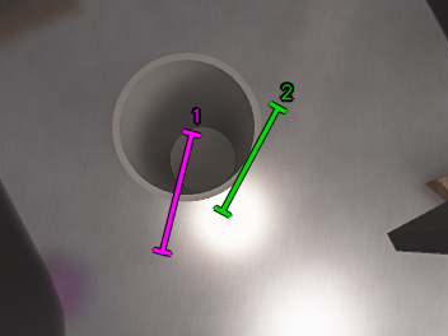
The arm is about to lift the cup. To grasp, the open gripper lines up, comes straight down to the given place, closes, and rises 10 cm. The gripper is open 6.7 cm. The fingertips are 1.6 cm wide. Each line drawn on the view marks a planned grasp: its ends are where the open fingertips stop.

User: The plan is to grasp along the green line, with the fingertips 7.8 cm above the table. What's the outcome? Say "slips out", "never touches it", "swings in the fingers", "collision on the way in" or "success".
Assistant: slips out
